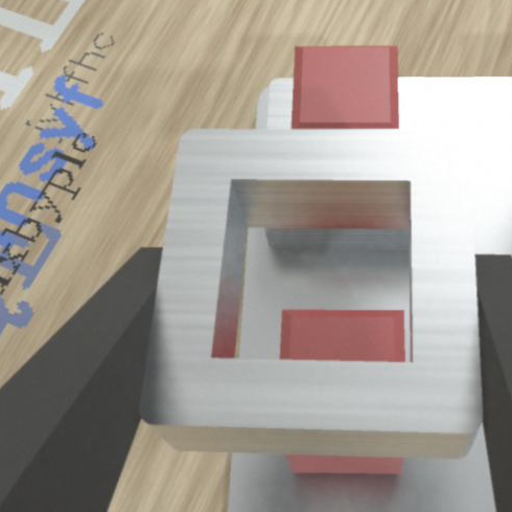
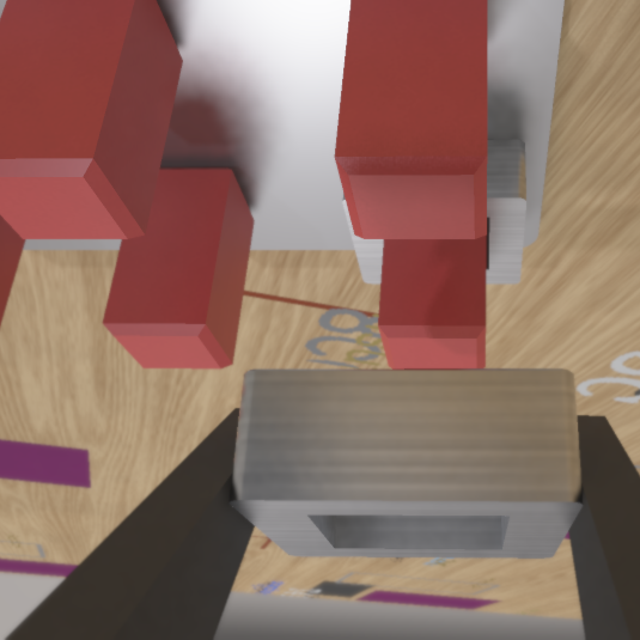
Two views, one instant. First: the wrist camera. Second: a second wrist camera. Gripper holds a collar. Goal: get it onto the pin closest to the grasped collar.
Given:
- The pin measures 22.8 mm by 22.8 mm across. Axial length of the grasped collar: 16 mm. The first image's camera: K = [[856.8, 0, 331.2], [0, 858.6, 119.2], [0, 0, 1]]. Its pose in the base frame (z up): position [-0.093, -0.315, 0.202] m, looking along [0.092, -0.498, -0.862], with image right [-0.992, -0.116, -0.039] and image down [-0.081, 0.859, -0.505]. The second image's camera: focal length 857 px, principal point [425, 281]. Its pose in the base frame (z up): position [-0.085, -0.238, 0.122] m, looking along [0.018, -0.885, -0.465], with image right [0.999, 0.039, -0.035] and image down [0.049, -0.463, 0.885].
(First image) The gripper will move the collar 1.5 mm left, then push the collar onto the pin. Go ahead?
No. That move goes the wrong way. Move the collar 1.5 mm right. Then guide it straight on.

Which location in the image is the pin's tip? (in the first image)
[341, 368]

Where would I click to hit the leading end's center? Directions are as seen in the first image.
[324, 306]

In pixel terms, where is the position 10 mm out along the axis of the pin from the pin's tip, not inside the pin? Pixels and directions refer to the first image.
[340, 353]

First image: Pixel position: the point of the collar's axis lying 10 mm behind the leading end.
[319, 281]

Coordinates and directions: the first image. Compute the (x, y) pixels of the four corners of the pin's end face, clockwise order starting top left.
[291, 316], [393, 317], [395, 424], [286, 423]

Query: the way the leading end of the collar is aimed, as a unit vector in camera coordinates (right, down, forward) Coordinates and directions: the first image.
[0.06, 0.52, 0.85]

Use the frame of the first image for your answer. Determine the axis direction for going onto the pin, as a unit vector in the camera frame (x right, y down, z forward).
[0.04, 0.50, 0.86]

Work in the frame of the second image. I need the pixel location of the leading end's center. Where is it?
[415, 418]

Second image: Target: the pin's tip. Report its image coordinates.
[415, 209]

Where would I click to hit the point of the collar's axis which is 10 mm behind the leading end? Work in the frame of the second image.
[414, 490]

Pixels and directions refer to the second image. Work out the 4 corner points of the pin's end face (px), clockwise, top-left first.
[348, 175], [473, 174], [474, 239], [363, 239]

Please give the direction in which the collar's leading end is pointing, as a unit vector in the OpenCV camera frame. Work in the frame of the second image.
[0.01, -0.90, 0.44]

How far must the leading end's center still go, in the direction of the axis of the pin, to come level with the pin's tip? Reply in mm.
34.7 mm

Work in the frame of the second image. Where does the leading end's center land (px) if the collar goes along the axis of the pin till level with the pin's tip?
[424, 209]

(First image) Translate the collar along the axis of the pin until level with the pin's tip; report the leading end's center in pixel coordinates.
[333, 368]

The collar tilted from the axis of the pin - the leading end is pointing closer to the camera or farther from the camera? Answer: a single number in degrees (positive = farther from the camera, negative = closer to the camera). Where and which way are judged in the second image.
-1.2
